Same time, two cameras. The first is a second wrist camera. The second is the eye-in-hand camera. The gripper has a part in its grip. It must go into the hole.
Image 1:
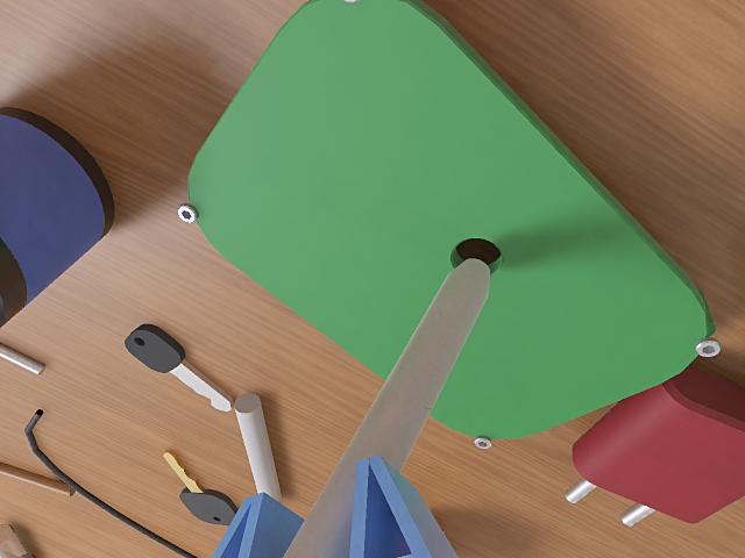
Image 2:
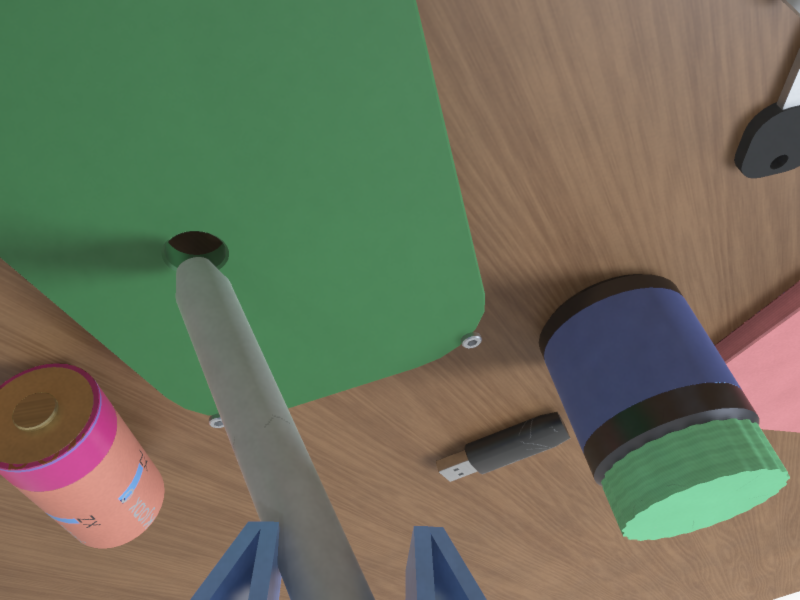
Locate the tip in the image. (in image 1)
[476, 269]
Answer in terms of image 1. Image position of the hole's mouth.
[476, 259]
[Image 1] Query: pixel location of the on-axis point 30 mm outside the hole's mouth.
[458, 365]
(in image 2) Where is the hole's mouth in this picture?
[195, 254]
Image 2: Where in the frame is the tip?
[194, 270]
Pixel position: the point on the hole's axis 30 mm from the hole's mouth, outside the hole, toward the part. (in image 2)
[197, 408]
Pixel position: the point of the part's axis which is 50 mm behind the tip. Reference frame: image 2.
[311, 547]
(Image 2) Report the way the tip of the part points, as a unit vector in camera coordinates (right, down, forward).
[-0.46, -0.71, 0.53]
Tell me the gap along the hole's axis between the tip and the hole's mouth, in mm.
4 mm
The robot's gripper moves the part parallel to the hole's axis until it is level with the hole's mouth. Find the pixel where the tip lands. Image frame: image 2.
[194, 254]
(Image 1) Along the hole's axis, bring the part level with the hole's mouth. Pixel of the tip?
[478, 259]
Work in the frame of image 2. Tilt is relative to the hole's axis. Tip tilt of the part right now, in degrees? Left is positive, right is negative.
+15.5°
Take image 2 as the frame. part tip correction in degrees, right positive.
15.5
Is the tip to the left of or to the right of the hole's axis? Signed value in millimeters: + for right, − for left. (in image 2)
0
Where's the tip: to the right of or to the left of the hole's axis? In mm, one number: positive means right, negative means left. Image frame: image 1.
0
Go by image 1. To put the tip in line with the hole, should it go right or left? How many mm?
0 mm
